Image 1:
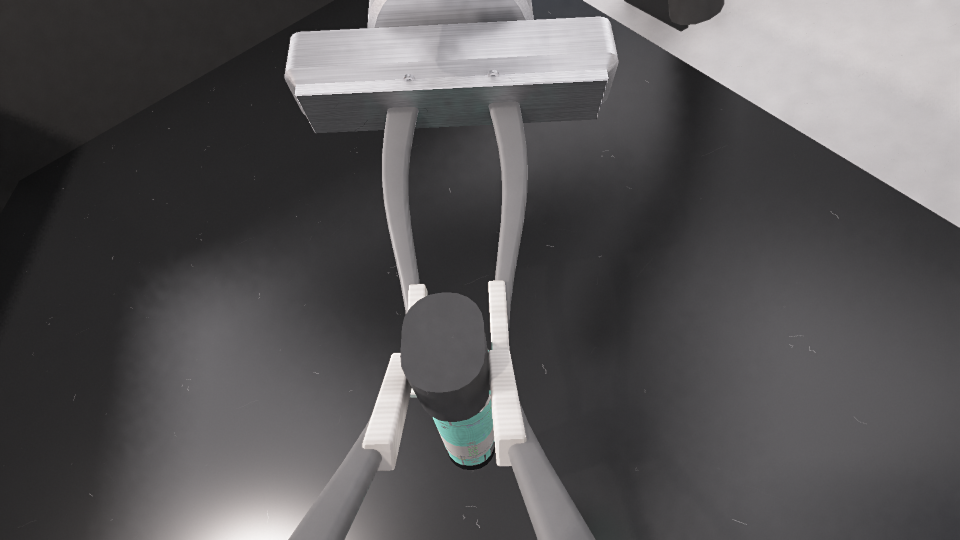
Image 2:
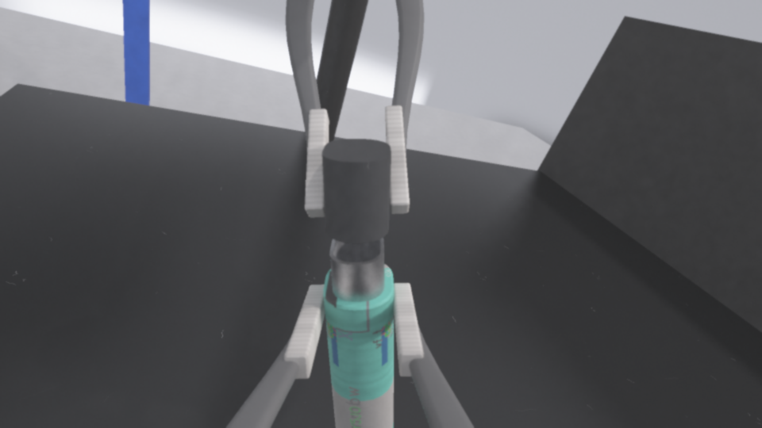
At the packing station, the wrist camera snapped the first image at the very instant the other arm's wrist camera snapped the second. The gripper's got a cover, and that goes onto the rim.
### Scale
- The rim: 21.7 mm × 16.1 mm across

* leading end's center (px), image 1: x=454, y=376
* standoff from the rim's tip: 3.9 mm
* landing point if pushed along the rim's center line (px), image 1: x=455, y=380
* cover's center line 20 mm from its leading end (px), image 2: x=357, y=163
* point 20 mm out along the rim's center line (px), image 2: x=354, y=183
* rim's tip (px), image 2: x=357, y=245
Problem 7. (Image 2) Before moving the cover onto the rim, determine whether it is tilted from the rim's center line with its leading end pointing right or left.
left
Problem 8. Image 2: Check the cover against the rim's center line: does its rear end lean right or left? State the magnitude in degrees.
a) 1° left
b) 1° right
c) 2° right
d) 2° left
c
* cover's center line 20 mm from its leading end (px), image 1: x=445, y=346
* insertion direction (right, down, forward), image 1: [0.03, 0.53, 0.84]
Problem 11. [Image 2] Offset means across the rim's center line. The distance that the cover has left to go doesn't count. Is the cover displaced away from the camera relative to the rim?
Yes
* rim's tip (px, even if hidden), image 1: x=454, y=358
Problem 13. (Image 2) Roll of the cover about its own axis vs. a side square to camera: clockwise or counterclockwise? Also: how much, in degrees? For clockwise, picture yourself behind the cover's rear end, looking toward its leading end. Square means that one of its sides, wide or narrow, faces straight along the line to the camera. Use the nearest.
clockwise, 2°
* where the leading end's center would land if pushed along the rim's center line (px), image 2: x=358, y=235
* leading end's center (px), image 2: x=357, y=224
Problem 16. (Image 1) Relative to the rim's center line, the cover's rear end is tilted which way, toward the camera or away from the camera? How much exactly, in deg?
away, 1°
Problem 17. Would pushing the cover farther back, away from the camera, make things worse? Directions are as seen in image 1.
No
